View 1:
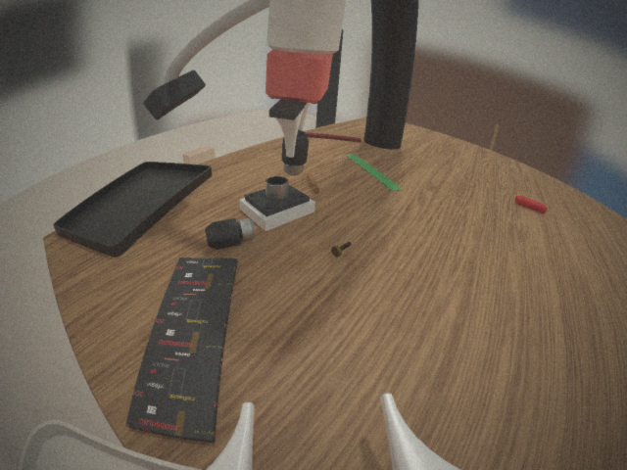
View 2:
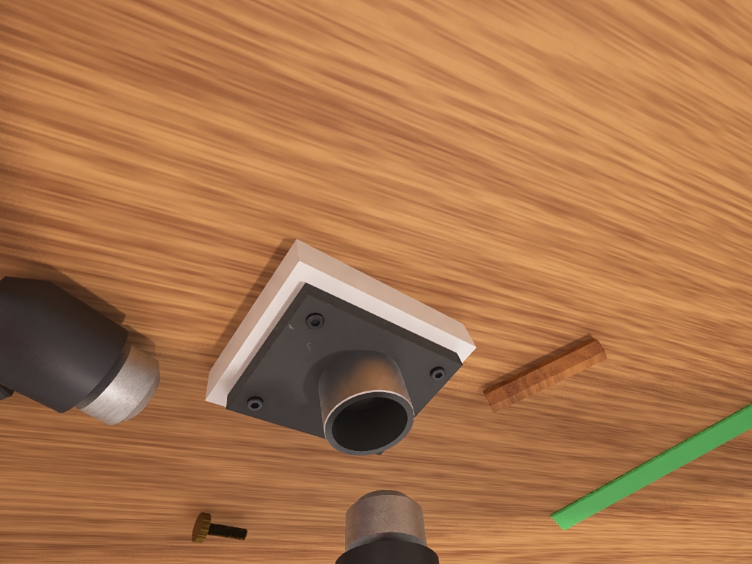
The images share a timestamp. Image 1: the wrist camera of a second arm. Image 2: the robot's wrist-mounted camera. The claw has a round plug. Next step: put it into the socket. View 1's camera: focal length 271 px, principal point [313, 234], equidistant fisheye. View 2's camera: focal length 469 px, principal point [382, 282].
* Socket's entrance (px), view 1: [276, 180]
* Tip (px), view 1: [293, 172]
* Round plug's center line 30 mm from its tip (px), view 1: [295, 144]
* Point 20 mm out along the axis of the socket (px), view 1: [276, 161]
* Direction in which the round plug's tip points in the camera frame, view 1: [-0.11, 0.70, 0.71]
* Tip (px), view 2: [383, 503]
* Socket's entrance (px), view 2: [370, 425]
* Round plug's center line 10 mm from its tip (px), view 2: [385, 546]
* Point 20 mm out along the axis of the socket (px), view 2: [387, 498]
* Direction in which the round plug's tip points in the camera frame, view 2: [-0.05, -0.60, 0.80]
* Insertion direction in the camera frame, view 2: [-0.20, -0.53, 0.83]
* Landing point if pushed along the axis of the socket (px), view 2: [375, 465]
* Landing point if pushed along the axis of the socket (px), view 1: [292, 182]
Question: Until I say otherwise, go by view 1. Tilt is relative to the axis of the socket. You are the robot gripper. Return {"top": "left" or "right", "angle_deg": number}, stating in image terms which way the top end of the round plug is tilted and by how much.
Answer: {"top": "right", "angle_deg": 2}
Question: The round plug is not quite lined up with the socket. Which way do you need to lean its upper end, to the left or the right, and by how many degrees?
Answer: To the left, 2°
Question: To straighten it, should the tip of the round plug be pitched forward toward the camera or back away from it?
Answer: The tip should be pitched forward toward the camera.
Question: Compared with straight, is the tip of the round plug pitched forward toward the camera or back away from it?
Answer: The tip is pitched back away from the camera.
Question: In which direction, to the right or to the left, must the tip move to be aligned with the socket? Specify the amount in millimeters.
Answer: Left, 15.8 mm
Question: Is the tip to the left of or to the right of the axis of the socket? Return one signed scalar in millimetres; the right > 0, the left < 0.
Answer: 15.8
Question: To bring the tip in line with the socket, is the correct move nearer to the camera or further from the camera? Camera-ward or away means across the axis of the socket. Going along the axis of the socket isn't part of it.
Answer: Further
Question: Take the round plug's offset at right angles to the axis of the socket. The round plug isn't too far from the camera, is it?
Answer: No, it isn't.
